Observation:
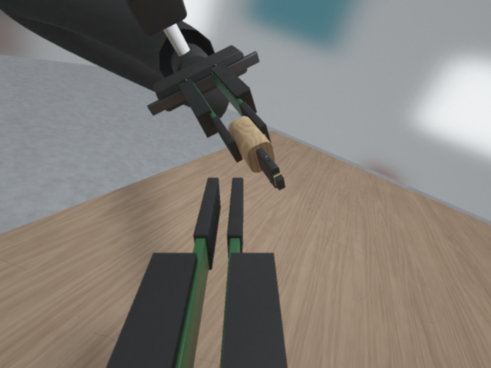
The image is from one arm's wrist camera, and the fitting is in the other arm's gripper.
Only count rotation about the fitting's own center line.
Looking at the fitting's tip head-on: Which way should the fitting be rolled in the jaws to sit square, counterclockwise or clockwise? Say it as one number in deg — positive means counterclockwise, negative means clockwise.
4
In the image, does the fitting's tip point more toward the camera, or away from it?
Toward
